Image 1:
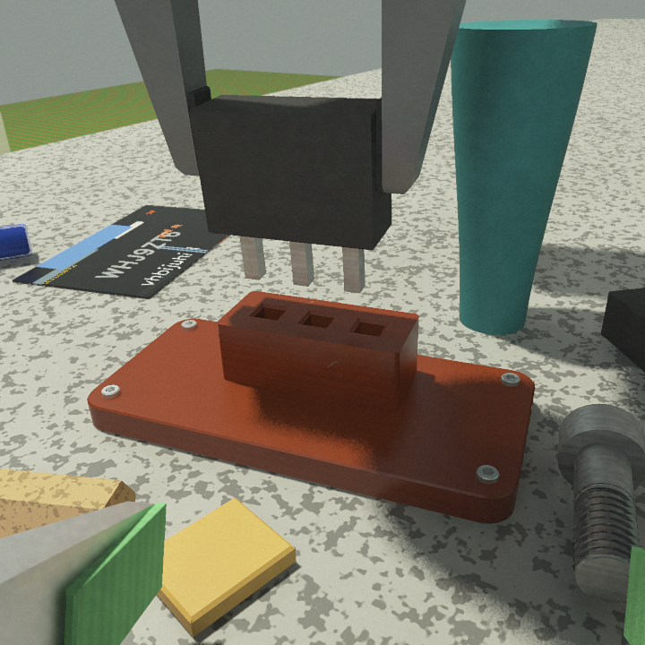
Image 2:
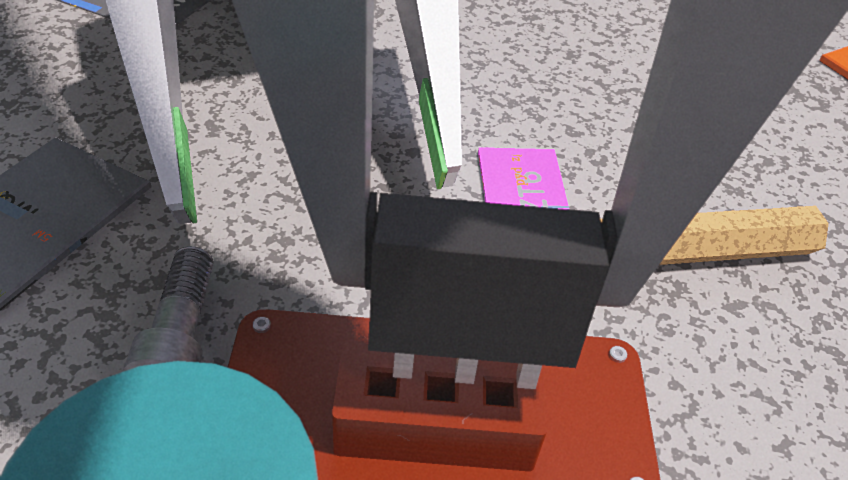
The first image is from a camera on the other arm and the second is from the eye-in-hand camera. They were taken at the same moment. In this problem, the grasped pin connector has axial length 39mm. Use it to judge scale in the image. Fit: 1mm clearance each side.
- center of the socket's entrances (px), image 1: [317, 318]
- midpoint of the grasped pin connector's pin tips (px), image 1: [303, 282]
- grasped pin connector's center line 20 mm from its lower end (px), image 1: [296, 196]
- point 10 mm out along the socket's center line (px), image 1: [316, 278]
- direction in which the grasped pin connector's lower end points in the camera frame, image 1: [0.06, 0.85, 0.52]
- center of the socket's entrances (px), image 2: [441, 386]
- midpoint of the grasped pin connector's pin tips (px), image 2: [464, 375]
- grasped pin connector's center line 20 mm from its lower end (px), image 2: [476, 305]
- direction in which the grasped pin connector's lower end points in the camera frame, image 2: [-0.08, 0.74, 0.67]
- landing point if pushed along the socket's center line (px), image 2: [460, 397]
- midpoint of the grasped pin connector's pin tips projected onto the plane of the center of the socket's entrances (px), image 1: [305, 312]
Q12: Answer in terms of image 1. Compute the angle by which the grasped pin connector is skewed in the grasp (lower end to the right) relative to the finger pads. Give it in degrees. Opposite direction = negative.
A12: 0.8
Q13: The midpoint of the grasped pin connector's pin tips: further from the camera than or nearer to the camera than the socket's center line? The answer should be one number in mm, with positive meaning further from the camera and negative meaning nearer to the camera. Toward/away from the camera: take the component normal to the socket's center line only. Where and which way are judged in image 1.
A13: 3.5
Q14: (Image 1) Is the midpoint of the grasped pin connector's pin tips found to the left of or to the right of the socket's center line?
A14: left
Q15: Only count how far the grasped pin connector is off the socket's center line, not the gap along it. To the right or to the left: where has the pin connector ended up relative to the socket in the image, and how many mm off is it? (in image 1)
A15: To the left, 2.8 mm
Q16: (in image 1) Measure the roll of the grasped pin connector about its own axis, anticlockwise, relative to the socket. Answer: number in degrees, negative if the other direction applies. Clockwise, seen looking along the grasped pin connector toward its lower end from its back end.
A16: 0.0
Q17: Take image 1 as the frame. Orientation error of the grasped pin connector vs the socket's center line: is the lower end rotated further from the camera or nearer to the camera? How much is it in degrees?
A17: further, 3.4°
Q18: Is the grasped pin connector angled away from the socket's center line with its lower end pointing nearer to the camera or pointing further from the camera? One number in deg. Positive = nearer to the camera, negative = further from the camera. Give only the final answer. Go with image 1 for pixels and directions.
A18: -3.4
